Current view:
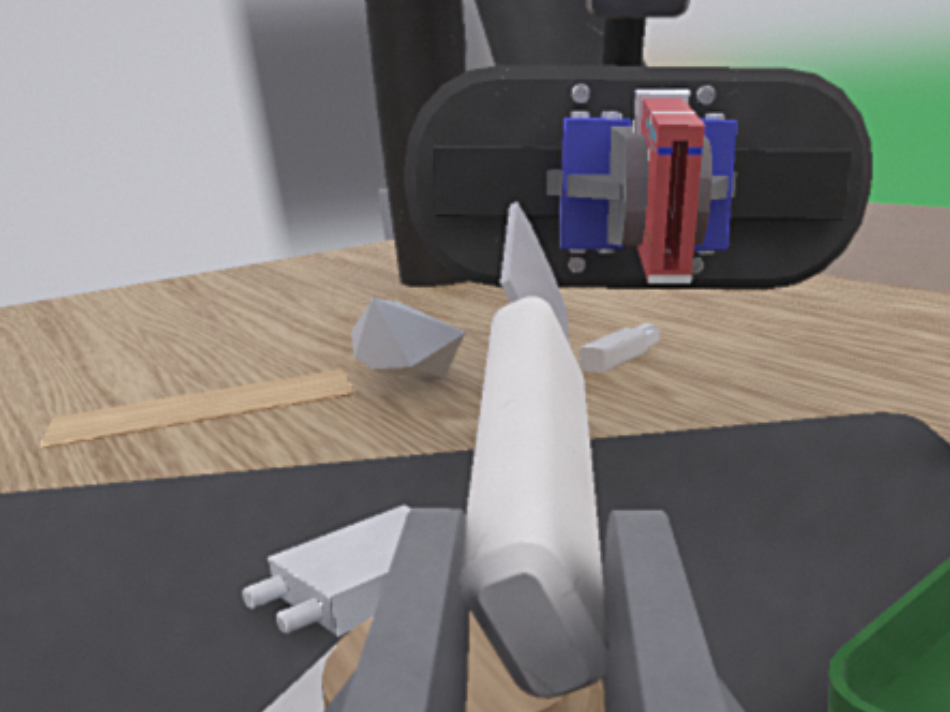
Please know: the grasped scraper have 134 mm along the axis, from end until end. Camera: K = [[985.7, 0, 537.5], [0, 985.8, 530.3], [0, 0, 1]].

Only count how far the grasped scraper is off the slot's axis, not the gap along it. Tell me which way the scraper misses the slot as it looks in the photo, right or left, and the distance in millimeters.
Left, 28.0 millimeters
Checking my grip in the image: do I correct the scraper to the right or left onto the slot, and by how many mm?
Right, 28.0 mm
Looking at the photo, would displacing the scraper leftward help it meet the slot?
No
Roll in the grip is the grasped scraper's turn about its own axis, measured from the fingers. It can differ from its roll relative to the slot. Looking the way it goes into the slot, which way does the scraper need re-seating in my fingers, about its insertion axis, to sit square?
Clockwise
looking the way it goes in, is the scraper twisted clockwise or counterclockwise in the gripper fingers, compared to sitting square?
counterclockwise
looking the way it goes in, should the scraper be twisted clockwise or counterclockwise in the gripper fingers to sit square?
clockwise
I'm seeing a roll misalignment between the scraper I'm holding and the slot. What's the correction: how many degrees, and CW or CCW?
25.4° CW
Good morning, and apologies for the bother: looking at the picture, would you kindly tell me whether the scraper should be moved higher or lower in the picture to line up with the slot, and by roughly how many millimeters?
Higher, by 8.3 mm
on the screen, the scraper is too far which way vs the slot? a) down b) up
a
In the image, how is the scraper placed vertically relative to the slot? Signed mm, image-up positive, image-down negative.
-8.3 mm
